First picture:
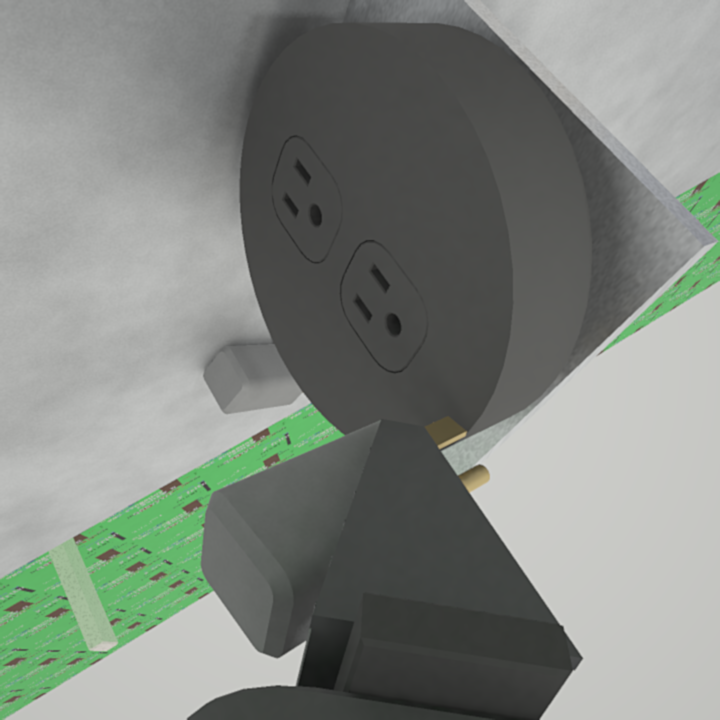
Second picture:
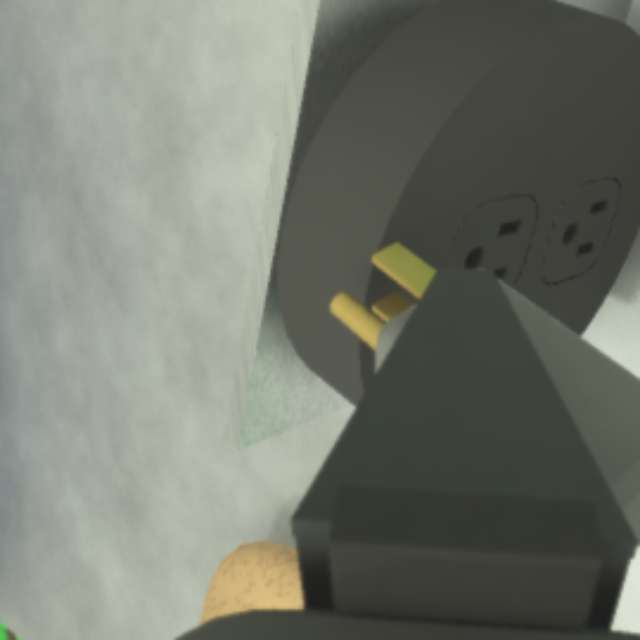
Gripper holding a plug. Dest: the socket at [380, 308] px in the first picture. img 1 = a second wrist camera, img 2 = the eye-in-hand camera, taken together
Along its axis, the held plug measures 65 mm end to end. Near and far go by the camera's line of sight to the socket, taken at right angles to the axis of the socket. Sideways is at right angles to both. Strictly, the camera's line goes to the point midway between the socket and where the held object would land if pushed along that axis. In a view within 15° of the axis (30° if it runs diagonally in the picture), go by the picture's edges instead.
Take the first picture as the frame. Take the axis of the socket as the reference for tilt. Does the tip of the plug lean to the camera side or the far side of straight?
It leans to the far side, by 4°.
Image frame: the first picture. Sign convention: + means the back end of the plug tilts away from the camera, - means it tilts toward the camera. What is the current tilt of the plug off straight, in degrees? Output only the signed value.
-4
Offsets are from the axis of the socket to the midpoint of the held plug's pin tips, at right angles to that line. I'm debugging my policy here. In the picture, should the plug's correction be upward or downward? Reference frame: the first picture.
Upward
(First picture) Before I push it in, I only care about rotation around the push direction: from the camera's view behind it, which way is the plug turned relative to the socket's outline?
Counterclockwise
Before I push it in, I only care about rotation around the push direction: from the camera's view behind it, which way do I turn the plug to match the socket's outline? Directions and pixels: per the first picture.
Clockwise
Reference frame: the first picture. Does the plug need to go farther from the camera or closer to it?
Farther from the camera, by 12.9 mm.
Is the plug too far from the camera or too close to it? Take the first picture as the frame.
Too close to the camera, by 12.9 mm.
